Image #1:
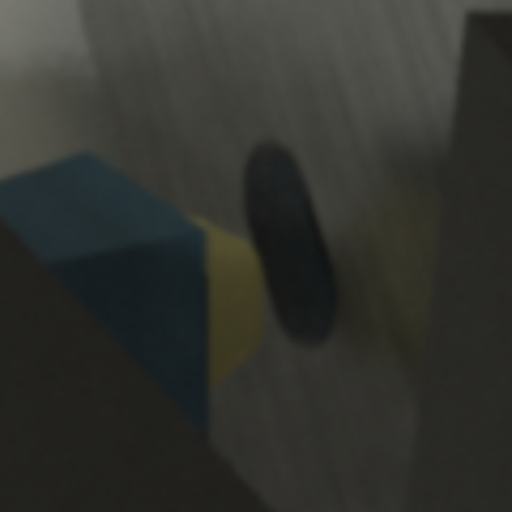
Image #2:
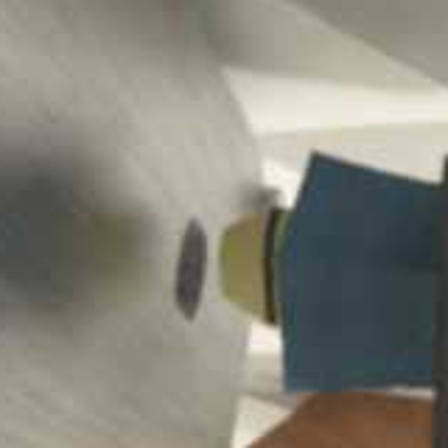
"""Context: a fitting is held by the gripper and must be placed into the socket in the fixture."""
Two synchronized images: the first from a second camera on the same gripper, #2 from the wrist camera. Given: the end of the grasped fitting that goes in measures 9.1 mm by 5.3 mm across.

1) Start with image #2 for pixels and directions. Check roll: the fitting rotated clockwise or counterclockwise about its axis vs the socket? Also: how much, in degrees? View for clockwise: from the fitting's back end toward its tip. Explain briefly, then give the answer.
Across its tip, its midline runs from (222, 231) to (226, 290)
Matched to the socket, that would run from (217, 252) to (232, 269)
So it's rolled about 39° clockwise
Final answer: clockwise, 39°

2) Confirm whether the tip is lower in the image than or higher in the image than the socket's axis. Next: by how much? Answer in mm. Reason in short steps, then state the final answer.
Tip at (224, 261), socket at (191, 268)
Gap along the axis ≈ 2.7 mm
Pushed straight in, it lands at (187, 256)
Its miss has a component of 12.2 px up in the image
Scale that way ≈ 14.32 px/mm
Offset = 12.2 / 14.32 = 0.9 mm
Final answer: higher, 0.9 mm

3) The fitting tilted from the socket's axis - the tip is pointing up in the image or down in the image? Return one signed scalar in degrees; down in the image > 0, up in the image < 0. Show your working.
Tip at (224, 261)
10 mm back along its center line: (363, 276)
If it were straight, that would be at (363, 280)
The difference has a component of 3.7 px up in the image
At about 14.69 px/mm, that's 3.7 / 14.69 = 0.3 mm
Its back end leans asin(0.3 / 10) = 2° that way, so its tip points down in the image
Final answer: 2

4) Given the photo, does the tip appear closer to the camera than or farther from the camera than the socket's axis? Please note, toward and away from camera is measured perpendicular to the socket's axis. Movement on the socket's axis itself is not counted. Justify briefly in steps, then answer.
Image #2: tip at (224, 261), socket at (191, 268)
Image #1: tip at (246, 294), socket at (288, 243)
Let g be the gap along the axis, d the offset away from image #2's camera, and s the offset downward in image #2
s ≈ -0.9 mm
In image #2 it looks 2.2 mm out along the axis: 0.98 g + 0.2 d = 2.2
In image #1 it looks 2.2 mm across the axis (down is positive): -0.89 d - 0.47 s = 2.2
Solving: g = 2.7 mm, d = -2.0 mm
Final answer: closer

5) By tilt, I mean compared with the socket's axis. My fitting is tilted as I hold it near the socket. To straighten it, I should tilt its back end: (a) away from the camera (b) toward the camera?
a

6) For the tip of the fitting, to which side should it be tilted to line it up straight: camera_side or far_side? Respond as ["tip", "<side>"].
["tip", "camera_side"]

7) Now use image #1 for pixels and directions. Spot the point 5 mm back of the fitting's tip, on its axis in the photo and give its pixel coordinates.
(151, 308)

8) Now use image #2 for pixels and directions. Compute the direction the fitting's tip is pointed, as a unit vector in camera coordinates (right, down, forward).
[-0.97, -0.05, 0.23]

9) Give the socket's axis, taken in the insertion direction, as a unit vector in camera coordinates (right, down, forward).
[-0.98, -0.09, 0.20]

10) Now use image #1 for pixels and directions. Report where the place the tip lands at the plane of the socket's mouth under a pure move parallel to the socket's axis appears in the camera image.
(297, 289)

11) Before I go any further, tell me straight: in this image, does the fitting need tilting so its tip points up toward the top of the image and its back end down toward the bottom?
No

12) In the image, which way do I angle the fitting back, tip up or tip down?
Tip down
